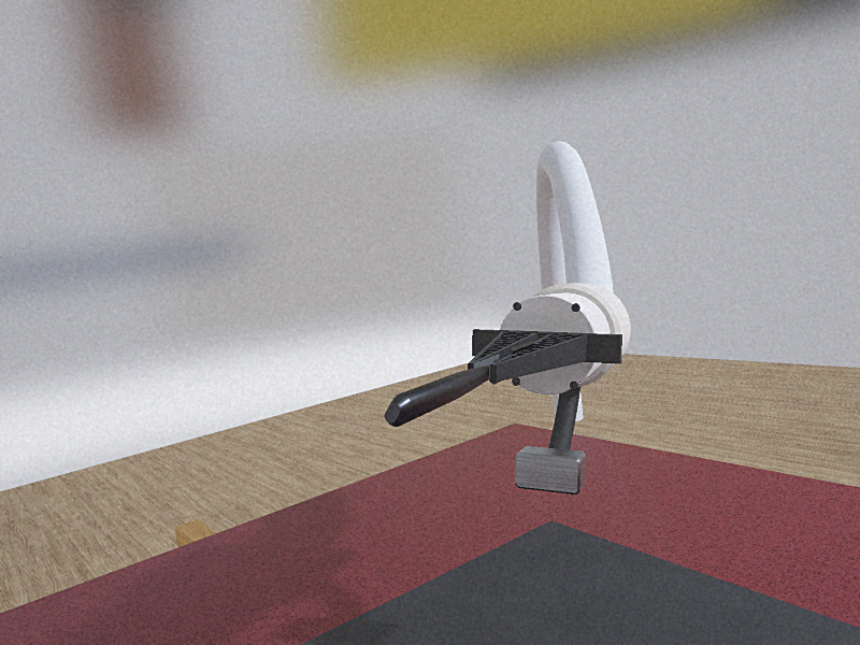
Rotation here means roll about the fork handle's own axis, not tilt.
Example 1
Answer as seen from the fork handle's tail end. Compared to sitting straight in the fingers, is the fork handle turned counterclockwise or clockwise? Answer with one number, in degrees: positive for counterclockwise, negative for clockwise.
30
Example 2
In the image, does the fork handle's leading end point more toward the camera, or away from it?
toward
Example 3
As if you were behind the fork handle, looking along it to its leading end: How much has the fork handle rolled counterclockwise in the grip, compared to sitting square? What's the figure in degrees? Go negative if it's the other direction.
30
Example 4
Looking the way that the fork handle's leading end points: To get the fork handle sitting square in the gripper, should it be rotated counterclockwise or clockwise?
clockwise
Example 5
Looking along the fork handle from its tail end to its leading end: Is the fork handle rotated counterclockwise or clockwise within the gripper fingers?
counterclockwise
